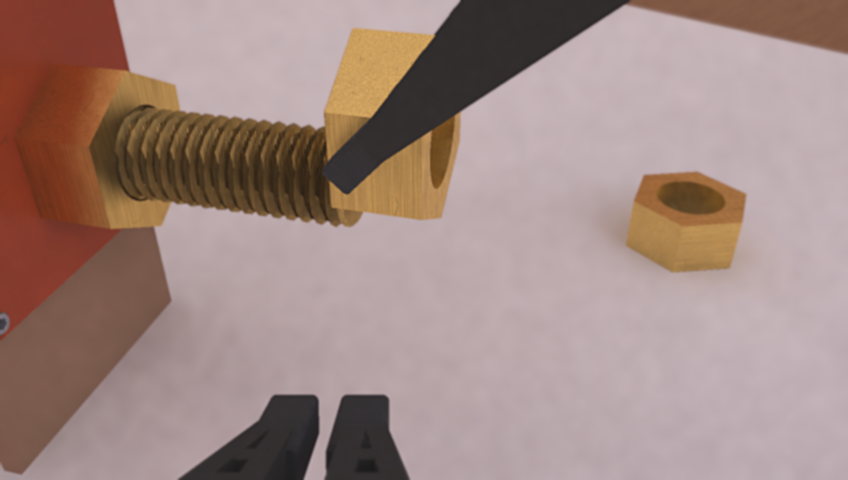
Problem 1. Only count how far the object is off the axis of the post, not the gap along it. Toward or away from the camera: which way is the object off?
Toward the camera
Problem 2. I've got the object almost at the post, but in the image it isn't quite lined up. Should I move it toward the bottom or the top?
bottom
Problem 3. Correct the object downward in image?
Yes
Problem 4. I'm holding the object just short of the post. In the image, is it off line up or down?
up
